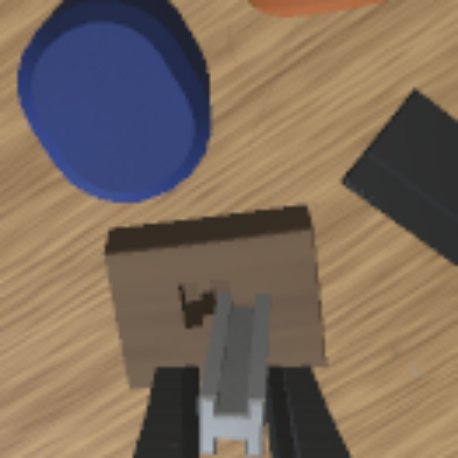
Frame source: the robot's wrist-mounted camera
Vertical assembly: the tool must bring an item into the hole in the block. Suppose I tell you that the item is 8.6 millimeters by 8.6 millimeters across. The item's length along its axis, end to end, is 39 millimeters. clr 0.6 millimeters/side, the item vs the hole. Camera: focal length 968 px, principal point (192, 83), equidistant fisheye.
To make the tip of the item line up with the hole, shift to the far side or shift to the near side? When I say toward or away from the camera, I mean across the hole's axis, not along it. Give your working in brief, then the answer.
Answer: Leading end at (243, 316), hole at (206, 303)
Gap along the axis ≈ 26.2 mm
Pushed straight in, it lands at (237, 252)
Its miss has a component of 49.2 px to the near side
Scale that way ≈ 4.64 px/mm
Offset = 49.2 / 4.64 = 10.6 mm
=> far side
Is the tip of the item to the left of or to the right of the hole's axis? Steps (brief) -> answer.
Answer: Leading end at (243, 316), hole at (206, 303)
Gap along the axis ≈ 26.2 mm
Pushed straight in, it lands at (237, 252)
Its miss has a component of 33.9 px right
Scale that way ≈ 5.18 px/mm
Offset = 33.9 / 5.18 = 6.5 mm
=> right
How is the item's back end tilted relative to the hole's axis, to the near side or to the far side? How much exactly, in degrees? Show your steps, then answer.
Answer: Leading end at (243, 316)
30 mm back along its center line: (234, 398)
If it were straight, that would be at (253, 415)
The difference has a component of 17.3 px to the near side
At about 5.95 px/mm, that's 17.3 / 5.95 = 2.9 mm
Its back end leans asin(2.9 / 30) = 6° that way, so its leading end points to the far side
=> 6° to the near side
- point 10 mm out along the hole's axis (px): (207, 328)
